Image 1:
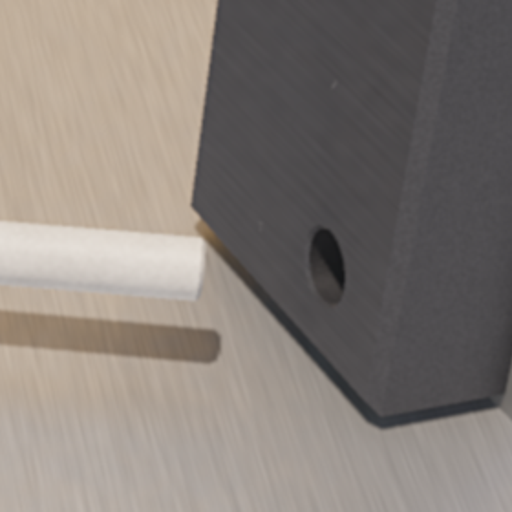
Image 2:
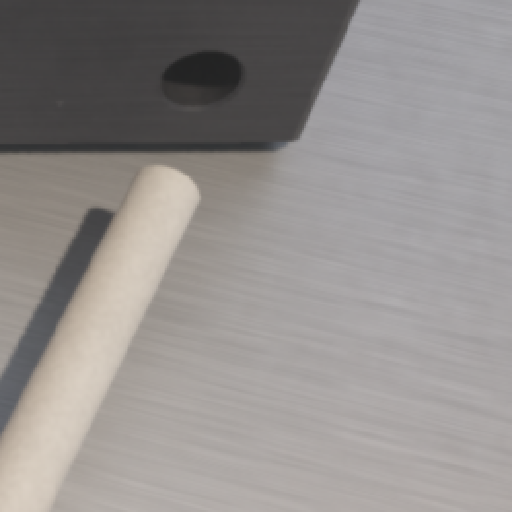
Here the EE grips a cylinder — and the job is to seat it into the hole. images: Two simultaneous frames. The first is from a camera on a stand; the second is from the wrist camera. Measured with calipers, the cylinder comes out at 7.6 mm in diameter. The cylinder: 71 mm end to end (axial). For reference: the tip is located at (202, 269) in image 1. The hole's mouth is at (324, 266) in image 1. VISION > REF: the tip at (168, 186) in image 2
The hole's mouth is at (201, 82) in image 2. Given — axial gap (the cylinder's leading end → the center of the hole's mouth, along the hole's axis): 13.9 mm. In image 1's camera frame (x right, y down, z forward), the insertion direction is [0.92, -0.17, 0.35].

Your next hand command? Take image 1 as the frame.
Tilt the cylinder's rear end 14 degrees down in the image and 23 degrees towards the camera, pivoting on its tip. Move the cylinder 2.0 mm down in the image and 4.5 mm towards the camera. Then push it straight in.
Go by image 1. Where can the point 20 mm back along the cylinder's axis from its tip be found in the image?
(36, 256)
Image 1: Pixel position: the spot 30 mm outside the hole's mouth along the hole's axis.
(97, 303)
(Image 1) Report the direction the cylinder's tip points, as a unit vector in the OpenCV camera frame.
[1.00, 0.08, -0.02]
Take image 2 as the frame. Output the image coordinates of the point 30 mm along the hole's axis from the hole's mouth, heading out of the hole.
(228, 307)
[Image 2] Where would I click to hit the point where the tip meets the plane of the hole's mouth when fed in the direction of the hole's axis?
(158, 88)
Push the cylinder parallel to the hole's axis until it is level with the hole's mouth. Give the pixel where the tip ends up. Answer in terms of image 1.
(304, 253)
